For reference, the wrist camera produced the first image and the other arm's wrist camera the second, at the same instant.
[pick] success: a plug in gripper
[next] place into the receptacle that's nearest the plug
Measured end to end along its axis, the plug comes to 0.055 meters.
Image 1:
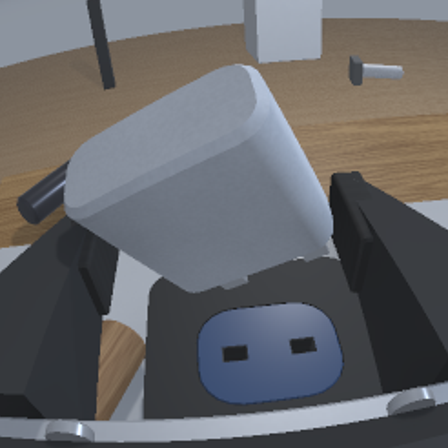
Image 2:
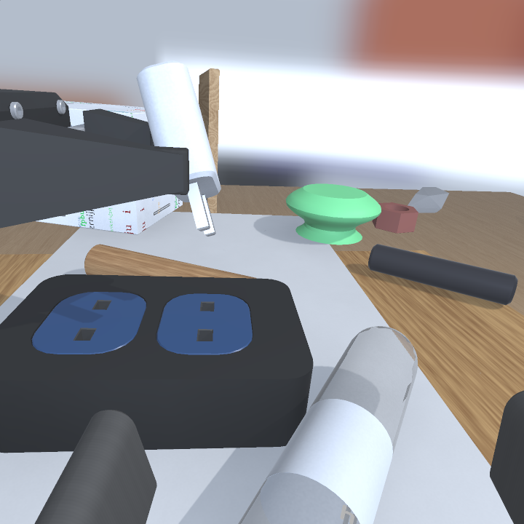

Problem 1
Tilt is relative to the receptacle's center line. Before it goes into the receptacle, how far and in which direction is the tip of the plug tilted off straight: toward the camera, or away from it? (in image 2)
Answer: 26° toward the camera
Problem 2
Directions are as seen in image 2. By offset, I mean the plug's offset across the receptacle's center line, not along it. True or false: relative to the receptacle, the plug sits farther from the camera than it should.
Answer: False
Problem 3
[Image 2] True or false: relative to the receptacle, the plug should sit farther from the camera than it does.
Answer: True
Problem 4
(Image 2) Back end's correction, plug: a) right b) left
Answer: a
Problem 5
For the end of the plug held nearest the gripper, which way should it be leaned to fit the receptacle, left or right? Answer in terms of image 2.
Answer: right
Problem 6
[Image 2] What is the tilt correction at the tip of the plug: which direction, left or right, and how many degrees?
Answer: Left, 15°
